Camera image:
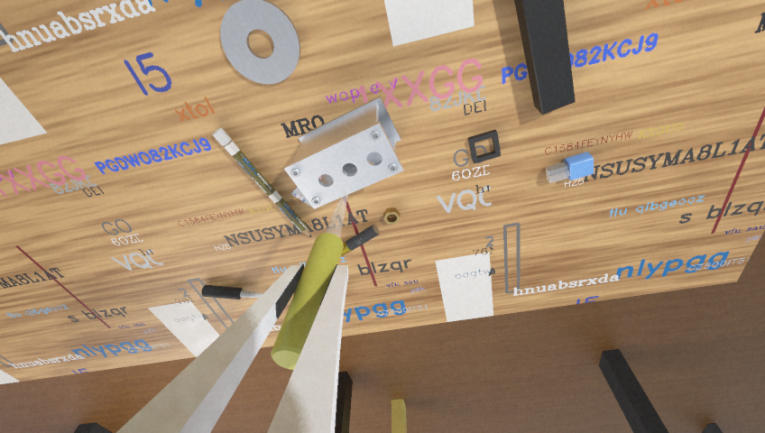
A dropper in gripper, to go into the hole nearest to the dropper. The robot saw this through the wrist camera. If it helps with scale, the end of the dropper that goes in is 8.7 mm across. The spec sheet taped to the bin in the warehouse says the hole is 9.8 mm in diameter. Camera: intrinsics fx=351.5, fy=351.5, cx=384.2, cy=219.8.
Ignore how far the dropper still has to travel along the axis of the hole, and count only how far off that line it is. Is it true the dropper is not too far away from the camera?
Yes
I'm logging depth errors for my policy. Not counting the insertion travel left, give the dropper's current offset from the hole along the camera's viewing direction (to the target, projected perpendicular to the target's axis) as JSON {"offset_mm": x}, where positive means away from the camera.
{"offset_mm": -1}
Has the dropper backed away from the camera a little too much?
No
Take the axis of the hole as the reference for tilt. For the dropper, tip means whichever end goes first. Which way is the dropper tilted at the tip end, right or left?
Right
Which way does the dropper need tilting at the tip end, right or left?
Left
